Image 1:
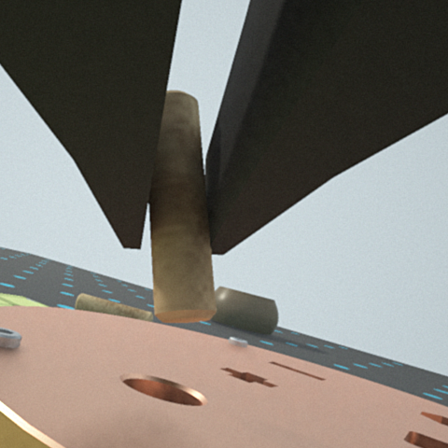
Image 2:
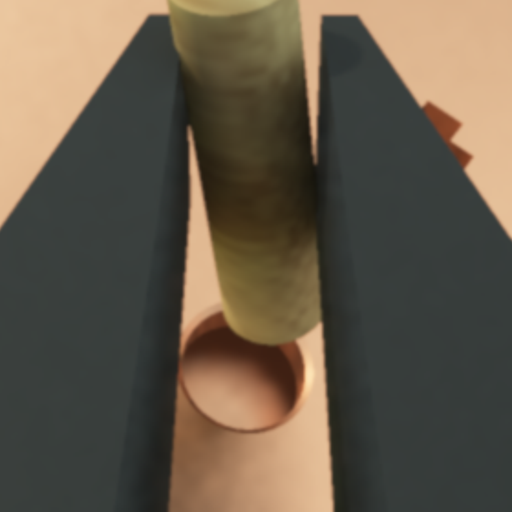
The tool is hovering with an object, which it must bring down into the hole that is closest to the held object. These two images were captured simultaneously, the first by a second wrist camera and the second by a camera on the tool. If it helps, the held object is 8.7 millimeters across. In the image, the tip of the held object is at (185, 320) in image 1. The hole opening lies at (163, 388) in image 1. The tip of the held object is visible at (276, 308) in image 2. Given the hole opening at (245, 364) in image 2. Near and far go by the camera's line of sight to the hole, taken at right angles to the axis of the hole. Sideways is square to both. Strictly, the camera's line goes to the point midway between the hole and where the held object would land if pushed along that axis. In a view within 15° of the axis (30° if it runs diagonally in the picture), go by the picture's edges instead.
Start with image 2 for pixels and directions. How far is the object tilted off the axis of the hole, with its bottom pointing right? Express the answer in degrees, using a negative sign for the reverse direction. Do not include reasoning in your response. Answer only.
20
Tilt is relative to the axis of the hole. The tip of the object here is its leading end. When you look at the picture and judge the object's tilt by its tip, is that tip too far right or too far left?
The tip is too far right.
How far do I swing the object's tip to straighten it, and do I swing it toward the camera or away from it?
6°, away from the camera
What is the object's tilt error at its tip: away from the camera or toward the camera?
The tip is off by 6° toward the camera.
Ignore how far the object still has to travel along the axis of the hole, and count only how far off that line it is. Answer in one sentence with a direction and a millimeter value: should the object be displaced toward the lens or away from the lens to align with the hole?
It should be displaced 1.0 mm toward the lens.
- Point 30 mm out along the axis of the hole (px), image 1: (215, 180)
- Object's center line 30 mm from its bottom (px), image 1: (172, 128)
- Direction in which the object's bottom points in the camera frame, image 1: [0.04, 0.96, -0.27]
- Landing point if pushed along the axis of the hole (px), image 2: (254, 357)
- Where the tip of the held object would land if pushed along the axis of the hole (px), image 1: (168, 388)
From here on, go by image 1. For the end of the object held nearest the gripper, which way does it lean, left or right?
left
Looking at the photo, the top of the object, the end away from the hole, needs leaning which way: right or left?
right
